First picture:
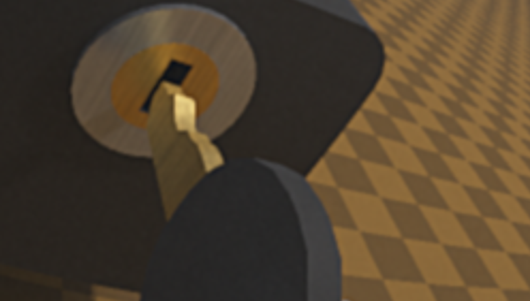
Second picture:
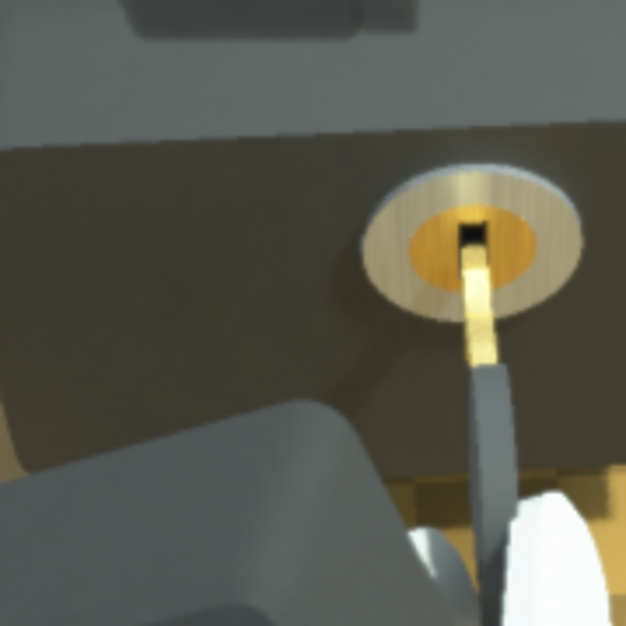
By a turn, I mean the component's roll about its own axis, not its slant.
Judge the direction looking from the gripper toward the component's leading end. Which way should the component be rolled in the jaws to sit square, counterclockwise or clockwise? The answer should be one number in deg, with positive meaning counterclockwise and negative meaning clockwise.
26.3
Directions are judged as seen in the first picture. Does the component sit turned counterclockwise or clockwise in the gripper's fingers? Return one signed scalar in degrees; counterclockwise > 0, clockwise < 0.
-26.3
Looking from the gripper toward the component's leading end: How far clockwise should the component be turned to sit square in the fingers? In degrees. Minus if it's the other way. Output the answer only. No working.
-26.3
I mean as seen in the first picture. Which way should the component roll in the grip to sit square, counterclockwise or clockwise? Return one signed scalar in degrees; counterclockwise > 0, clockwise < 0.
26.3
